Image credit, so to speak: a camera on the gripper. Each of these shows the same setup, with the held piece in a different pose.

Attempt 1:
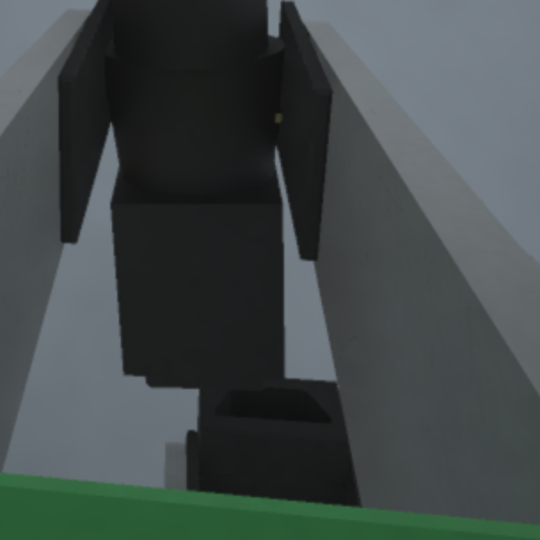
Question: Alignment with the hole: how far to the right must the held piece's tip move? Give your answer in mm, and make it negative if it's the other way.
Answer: +10.9

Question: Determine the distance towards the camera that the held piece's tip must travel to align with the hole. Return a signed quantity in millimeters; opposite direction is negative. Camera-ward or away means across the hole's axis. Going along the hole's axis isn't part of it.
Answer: -5.4

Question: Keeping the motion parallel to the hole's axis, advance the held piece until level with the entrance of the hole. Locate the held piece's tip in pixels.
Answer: (203, 421)

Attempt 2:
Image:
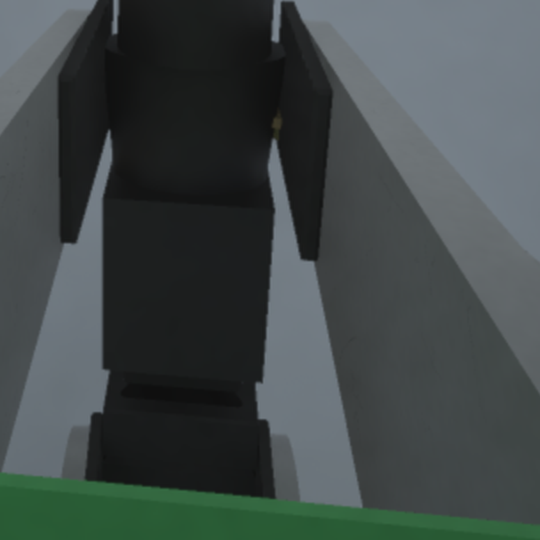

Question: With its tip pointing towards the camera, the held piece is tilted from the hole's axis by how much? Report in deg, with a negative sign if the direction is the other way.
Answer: 0

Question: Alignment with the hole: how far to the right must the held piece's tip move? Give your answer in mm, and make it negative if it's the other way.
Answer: 0.0

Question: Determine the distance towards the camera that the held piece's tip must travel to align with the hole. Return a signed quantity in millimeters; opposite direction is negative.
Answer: 0.0

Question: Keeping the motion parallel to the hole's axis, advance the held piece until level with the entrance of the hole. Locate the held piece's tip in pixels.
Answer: (181, 385)

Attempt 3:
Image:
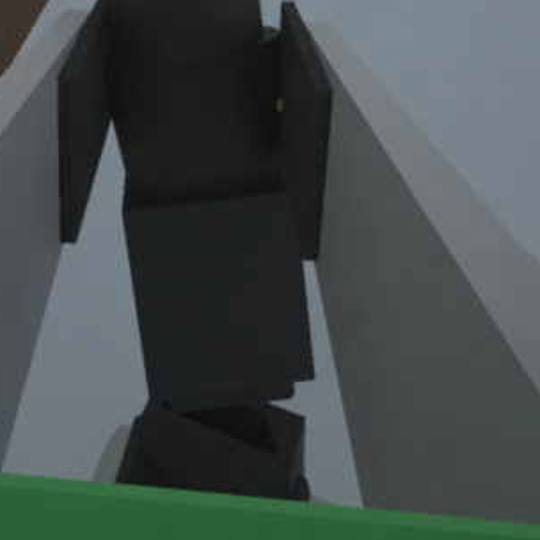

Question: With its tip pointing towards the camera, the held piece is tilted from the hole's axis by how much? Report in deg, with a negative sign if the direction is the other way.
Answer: +2

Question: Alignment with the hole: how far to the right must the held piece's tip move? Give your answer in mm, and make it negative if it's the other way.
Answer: -1.5

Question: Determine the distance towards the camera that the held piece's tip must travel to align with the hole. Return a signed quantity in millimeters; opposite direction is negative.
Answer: -1.7

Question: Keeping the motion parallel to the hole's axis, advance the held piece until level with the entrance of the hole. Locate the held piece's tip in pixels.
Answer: (232, 425)

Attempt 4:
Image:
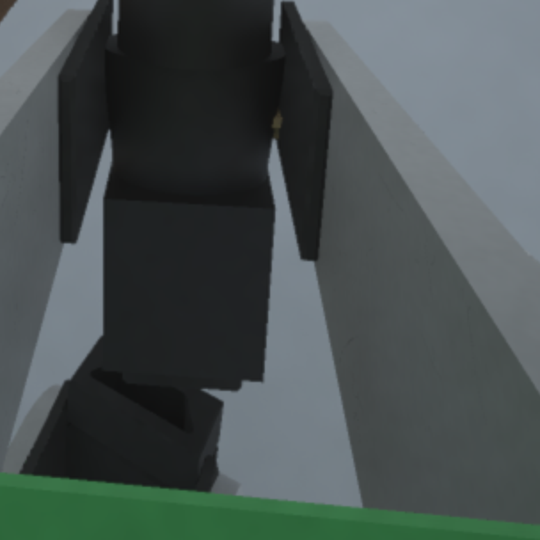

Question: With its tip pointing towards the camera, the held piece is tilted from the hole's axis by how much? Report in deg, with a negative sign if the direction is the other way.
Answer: +1

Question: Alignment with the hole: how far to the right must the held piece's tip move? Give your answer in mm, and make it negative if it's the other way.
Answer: -5.6

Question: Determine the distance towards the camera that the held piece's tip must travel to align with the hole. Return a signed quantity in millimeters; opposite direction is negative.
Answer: -1.9

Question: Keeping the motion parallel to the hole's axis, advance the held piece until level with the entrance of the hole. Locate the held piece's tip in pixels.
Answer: (178, 405)

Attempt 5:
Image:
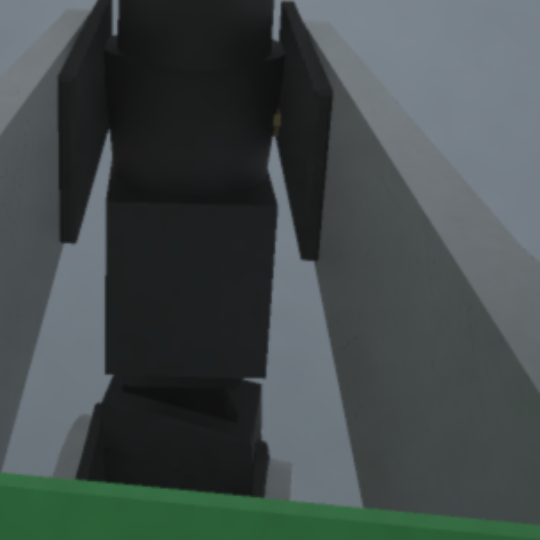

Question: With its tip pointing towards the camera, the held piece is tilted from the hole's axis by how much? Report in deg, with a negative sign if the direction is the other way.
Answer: -2

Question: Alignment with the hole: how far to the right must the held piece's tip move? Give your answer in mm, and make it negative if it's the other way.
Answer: 0.0

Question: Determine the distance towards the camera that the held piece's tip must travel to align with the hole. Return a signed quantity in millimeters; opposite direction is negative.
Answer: +0.2

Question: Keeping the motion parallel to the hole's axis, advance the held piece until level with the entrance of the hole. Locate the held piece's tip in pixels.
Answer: (182, 389)

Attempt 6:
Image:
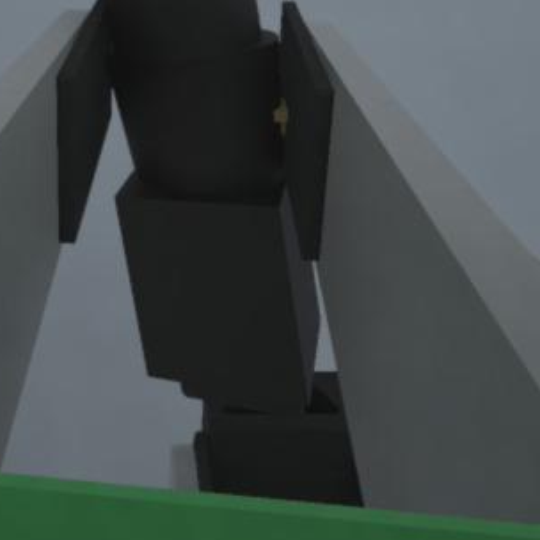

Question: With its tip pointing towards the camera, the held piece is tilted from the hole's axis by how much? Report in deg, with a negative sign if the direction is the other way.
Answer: +3

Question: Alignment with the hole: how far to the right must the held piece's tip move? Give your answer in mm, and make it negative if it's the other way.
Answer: +5.4

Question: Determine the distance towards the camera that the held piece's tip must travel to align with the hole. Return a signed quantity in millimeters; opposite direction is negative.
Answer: -8.6

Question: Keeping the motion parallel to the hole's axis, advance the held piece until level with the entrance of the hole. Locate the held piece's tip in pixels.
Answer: (241, 441)

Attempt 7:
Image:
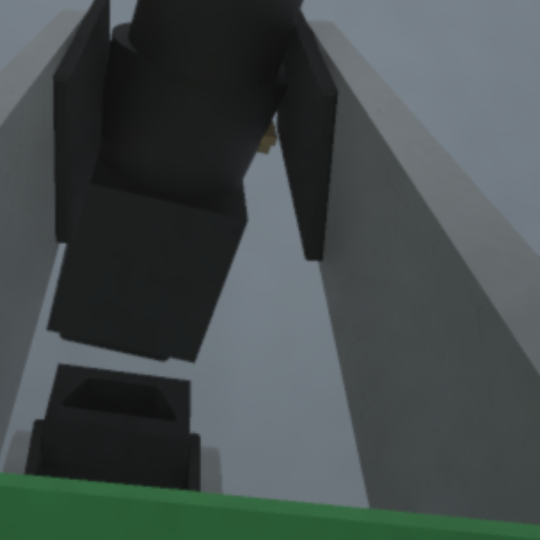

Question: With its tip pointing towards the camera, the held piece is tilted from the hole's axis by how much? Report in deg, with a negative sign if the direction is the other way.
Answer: -6

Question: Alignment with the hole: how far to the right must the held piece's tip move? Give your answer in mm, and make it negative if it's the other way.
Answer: +1.8

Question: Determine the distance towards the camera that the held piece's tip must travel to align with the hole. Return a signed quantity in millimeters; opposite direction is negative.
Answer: +1.2

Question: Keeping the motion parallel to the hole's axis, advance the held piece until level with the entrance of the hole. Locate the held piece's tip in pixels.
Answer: (110, 390)

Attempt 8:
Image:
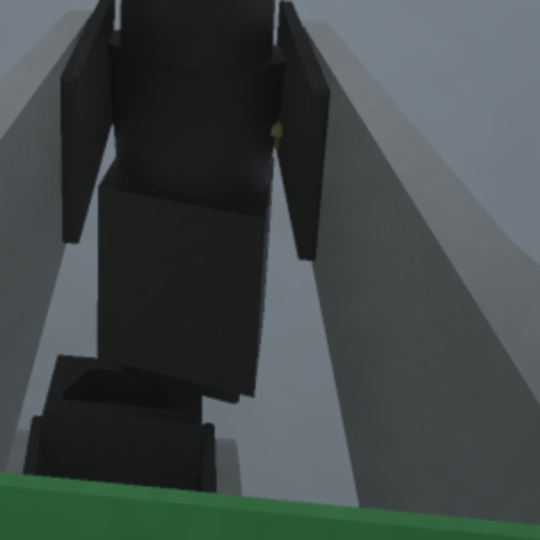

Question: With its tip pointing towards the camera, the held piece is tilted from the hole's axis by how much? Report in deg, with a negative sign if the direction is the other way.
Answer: 0

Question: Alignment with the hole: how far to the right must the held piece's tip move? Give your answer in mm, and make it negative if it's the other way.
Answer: -8.9

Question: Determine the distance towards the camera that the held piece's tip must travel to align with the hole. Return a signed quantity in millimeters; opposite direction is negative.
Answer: +2.1

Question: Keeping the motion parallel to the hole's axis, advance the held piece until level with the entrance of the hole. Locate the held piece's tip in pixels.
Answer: (182, 377)
